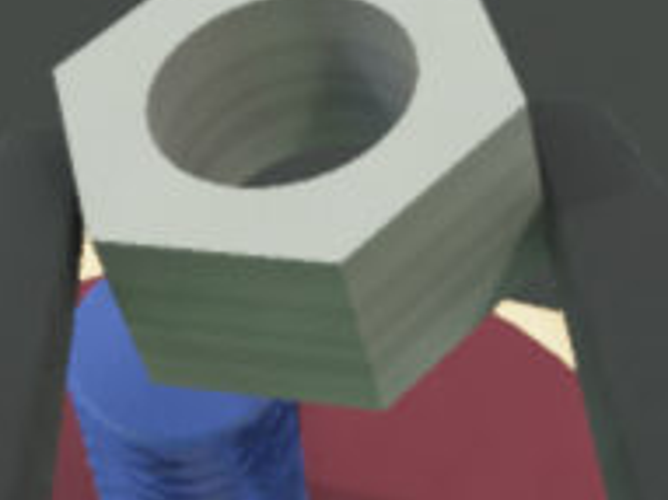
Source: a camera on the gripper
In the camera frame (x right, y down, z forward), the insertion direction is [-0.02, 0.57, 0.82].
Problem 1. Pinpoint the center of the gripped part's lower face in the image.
(327, 237)
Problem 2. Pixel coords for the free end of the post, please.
(178, 341)
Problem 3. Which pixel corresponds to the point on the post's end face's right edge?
(284, 329)
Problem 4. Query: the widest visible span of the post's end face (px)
215
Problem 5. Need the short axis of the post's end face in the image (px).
183
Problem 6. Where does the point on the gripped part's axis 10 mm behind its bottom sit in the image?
(301, 151)
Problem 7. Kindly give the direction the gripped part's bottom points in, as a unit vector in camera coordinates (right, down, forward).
[0.16, 0.68, 0.72]
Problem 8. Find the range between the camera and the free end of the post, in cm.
17.1 cm
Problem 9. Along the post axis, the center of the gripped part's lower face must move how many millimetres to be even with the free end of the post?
15 mm
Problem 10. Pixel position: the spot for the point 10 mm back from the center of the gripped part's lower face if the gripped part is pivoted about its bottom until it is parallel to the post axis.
(324, 165)
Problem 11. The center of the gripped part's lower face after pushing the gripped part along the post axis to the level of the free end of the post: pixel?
(331, 329)
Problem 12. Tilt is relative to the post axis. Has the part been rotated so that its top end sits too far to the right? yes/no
no
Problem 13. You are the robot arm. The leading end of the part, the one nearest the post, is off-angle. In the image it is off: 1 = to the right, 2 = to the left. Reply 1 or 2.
1
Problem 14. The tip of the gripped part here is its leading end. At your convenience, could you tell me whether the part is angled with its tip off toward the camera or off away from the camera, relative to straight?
Toward
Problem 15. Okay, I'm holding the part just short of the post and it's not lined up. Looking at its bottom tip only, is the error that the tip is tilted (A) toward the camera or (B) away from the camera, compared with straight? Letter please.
A
